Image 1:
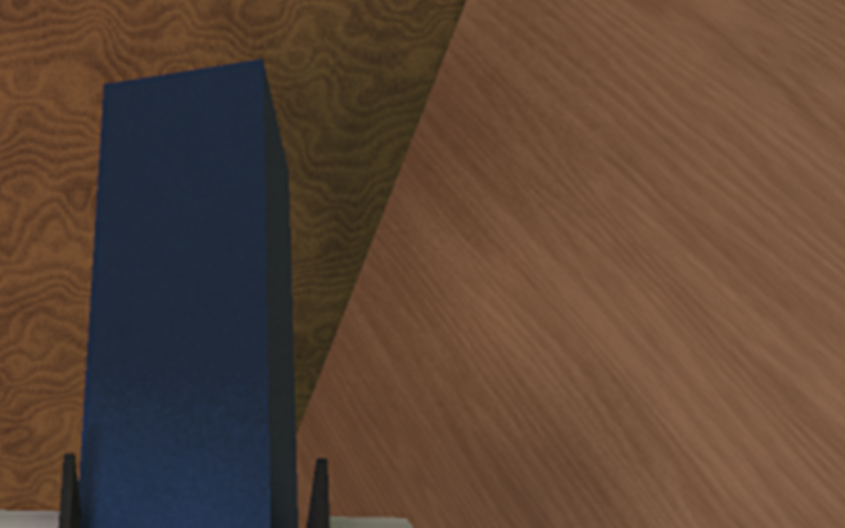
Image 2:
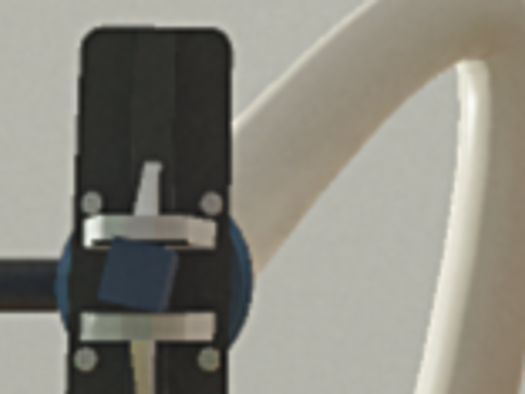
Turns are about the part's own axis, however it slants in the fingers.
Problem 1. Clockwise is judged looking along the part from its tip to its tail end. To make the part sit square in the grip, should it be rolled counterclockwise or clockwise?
counterclockwise

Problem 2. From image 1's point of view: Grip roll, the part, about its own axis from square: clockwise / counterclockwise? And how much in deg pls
counterclockwise, 13 deg

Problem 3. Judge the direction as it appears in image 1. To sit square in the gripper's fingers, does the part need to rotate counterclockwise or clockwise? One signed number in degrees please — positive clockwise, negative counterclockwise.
13
